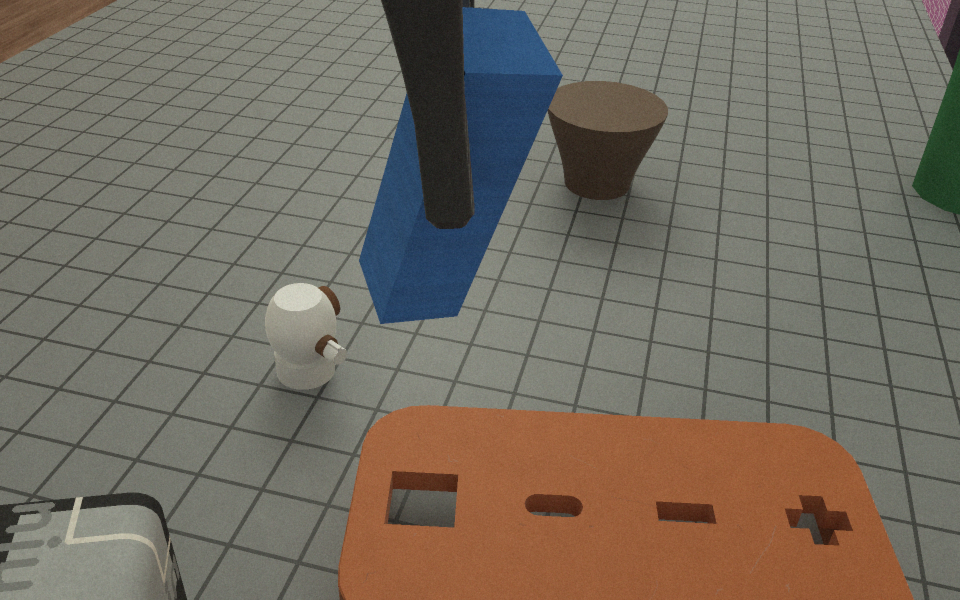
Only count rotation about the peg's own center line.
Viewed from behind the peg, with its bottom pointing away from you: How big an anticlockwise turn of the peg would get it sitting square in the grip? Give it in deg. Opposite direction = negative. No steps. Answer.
-26
